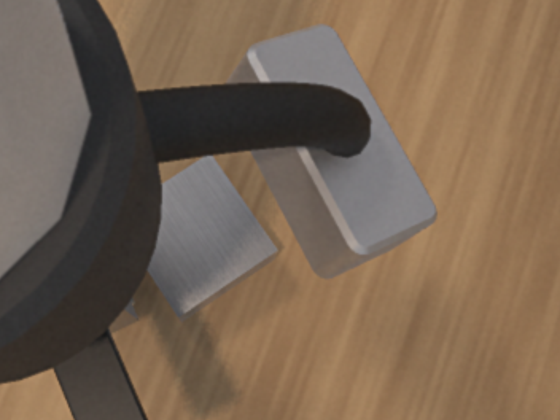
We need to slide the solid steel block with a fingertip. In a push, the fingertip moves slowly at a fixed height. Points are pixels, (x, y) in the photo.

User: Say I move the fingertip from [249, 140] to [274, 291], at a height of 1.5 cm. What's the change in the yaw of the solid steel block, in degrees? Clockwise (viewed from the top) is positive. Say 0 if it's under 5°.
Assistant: 21
